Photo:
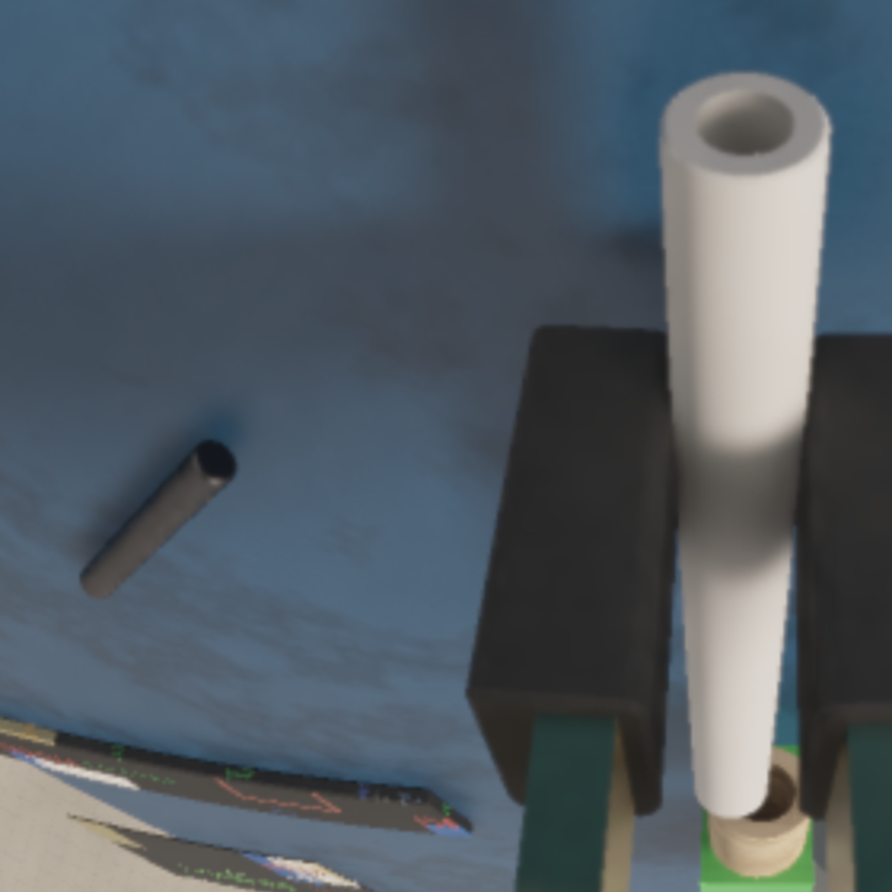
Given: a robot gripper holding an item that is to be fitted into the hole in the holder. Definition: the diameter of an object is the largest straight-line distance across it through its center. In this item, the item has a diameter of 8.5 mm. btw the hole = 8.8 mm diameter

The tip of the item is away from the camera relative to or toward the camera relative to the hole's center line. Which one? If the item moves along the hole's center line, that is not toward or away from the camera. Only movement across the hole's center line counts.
toward

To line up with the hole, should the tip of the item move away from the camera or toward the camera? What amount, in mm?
2.0 mm away

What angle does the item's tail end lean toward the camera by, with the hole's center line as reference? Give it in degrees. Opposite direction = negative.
0.0

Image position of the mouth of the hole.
(761, 791)

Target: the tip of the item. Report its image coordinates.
(730, 785)

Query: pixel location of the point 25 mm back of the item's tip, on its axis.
(732, 718)

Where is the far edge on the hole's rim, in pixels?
(763, 761)

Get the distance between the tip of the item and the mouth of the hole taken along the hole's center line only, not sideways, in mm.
8.3

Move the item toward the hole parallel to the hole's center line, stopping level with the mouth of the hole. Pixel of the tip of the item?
(730, 803)

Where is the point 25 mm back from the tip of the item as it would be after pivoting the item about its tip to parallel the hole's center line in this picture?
(732, 718)
